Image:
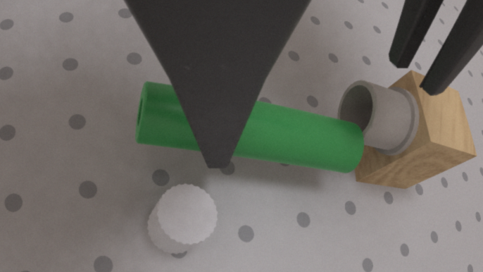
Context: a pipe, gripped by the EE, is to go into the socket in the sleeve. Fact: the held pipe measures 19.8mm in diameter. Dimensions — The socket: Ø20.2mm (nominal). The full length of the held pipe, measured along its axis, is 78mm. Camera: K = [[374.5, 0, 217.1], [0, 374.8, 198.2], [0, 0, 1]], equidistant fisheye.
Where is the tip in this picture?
(347, 147)
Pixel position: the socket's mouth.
(355, 110)
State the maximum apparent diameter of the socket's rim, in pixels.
52
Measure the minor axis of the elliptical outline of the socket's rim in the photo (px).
31
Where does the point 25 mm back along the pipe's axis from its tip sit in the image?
(291, 136)
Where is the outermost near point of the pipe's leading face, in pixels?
(362, 152)
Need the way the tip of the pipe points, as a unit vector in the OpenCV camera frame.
[0.95, 0.09, 0.31]
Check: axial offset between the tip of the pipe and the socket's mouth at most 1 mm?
Yes
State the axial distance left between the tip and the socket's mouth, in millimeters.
0.2
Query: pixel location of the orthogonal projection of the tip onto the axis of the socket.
(355, 110)
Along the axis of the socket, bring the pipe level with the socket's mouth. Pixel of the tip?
(348, 147)
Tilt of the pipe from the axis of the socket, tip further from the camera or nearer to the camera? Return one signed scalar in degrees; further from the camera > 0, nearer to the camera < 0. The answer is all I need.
0
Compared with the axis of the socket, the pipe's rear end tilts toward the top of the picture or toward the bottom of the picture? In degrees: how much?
0 degrees
